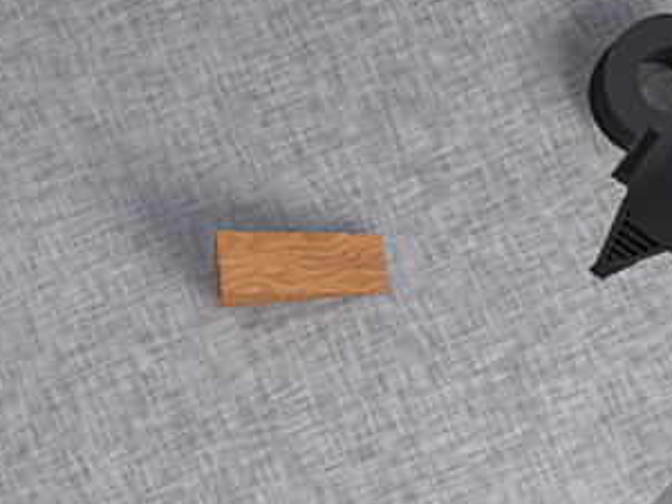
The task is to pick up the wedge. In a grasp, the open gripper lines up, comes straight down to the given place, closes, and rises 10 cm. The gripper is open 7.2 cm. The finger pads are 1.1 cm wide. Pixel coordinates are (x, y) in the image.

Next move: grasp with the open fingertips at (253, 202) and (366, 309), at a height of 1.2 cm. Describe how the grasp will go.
It slips out of the fingers as they lift.
